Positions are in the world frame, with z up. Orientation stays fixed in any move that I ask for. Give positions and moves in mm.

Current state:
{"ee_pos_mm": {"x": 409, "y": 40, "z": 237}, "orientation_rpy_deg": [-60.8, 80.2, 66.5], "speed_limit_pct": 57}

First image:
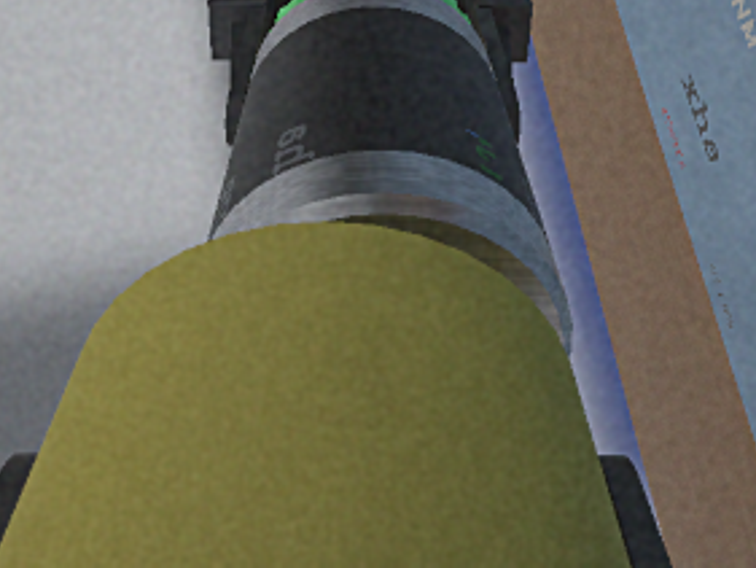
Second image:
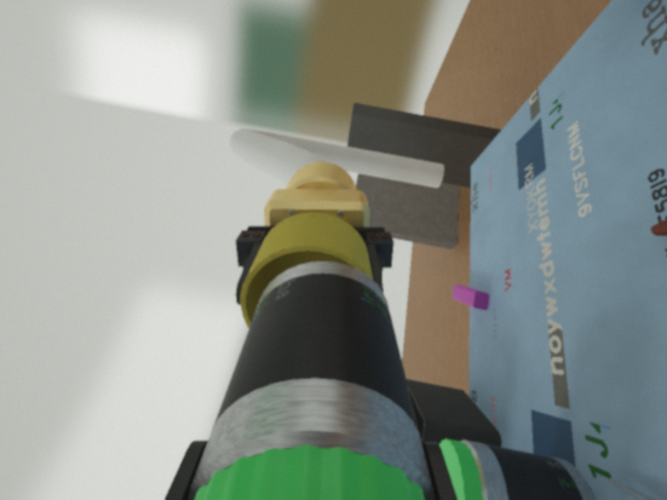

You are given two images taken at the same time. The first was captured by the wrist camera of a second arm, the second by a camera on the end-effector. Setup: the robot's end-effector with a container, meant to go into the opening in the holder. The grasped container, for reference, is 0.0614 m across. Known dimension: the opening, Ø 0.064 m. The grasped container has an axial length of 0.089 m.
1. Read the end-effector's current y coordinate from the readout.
40
